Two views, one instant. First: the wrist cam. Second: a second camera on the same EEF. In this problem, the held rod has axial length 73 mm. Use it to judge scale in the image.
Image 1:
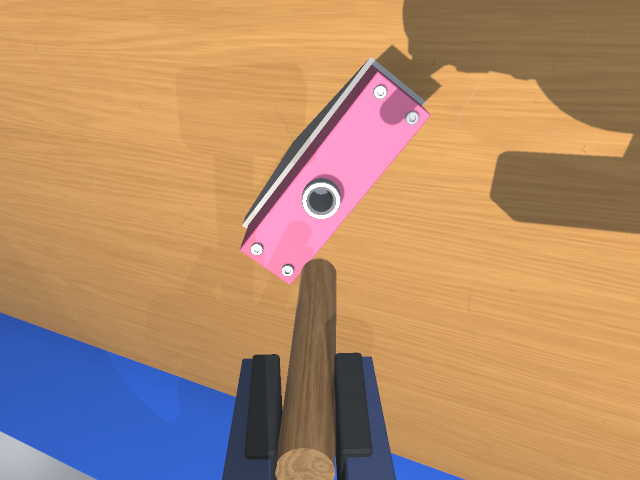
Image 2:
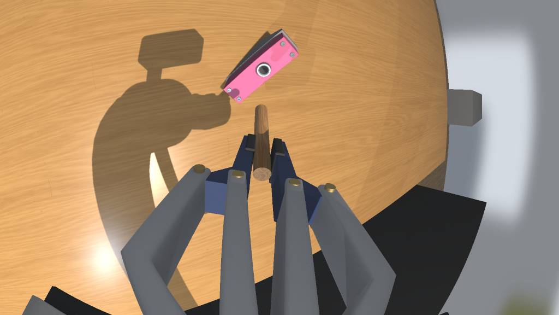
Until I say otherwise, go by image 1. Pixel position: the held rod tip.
(318, 274)

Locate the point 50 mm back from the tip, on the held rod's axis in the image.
(310, 386)

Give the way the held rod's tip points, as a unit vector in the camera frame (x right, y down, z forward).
[0.03, -0.39, 0.92]

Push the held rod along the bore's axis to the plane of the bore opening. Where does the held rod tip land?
(320, 190)

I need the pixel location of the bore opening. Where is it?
(321, 201)

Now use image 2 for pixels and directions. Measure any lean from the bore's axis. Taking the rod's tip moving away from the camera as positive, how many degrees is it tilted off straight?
2°

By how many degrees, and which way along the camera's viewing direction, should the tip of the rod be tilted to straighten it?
2° toward the camera

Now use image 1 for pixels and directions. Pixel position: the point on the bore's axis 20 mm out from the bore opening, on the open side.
(321, 216)

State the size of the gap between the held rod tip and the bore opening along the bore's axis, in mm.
83.4 mm

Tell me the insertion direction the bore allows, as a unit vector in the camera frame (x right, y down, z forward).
[0.01, -0.36, 0.93]

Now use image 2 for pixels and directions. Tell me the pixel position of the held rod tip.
(261, 109)

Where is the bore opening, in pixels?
(263, 70)

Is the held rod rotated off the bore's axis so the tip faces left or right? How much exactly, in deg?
left, 2 degrees

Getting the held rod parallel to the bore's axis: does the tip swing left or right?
right

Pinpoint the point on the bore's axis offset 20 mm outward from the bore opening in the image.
(263, 76)

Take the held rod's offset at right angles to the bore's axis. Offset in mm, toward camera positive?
-4.7 mm

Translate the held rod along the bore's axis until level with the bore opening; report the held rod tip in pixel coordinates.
(263, 74)

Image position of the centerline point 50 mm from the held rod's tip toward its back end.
(261, 148)
